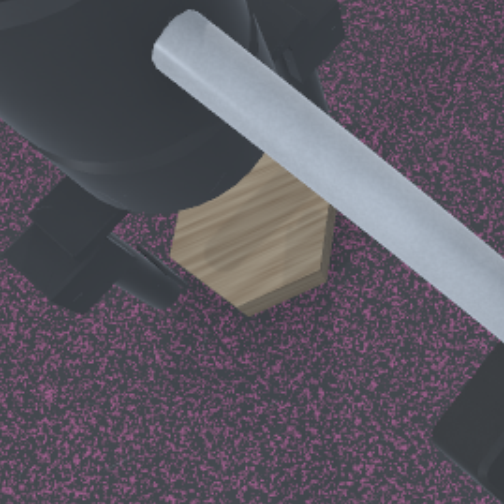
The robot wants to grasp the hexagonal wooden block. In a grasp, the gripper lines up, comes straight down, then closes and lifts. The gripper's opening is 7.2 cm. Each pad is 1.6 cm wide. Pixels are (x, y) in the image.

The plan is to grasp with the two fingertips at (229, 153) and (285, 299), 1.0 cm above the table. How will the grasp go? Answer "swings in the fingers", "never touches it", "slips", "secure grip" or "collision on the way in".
secure grip
